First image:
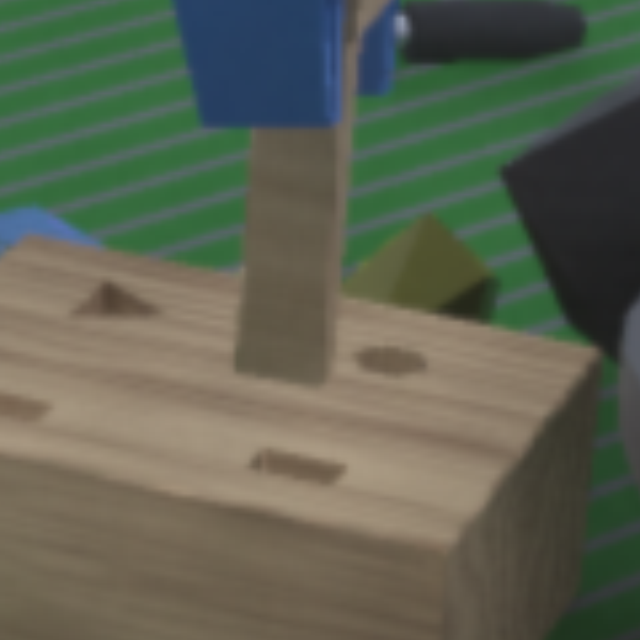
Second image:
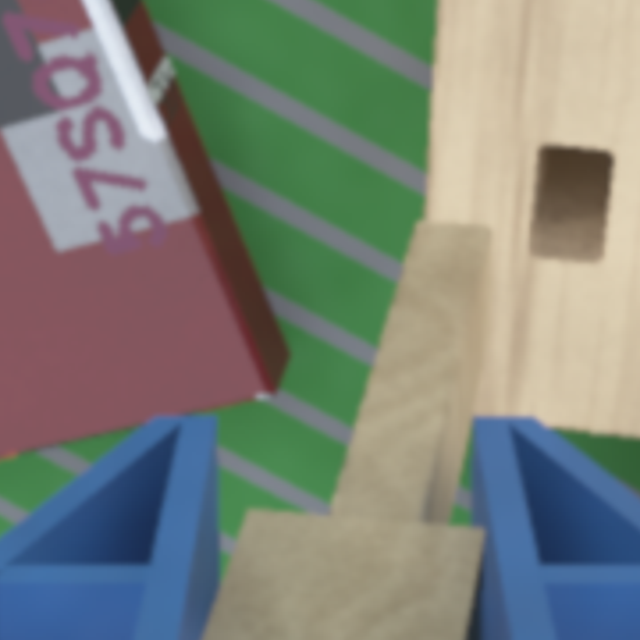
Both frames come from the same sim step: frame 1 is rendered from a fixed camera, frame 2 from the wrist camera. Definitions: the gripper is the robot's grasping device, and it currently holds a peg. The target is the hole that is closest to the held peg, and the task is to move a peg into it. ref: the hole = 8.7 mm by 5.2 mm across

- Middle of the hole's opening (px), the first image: (297, 466)
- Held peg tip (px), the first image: (283, 370)
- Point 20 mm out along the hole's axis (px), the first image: (312, 271)
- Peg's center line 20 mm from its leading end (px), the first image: (298, 168)
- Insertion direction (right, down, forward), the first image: [-0.07, 0.89, 0.44]
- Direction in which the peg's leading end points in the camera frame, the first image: [-0.07, 0.89, 0.44]
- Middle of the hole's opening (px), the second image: (570, 204)
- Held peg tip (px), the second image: (453, 282)
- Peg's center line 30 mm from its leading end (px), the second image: (383, 553)
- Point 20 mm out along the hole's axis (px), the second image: (544, 352)
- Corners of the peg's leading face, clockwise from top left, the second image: (415, 220), (493, 225), (490, 342), (414, 336)
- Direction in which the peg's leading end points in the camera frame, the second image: [0.16, -0.54, 0.83]
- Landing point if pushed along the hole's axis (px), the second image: (475, 195)
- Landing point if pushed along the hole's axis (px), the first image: (274, 493)

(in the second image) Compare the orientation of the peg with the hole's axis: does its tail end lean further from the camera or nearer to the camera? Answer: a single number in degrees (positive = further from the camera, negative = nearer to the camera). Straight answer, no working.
0

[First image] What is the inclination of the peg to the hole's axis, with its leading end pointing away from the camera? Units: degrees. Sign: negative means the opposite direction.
0
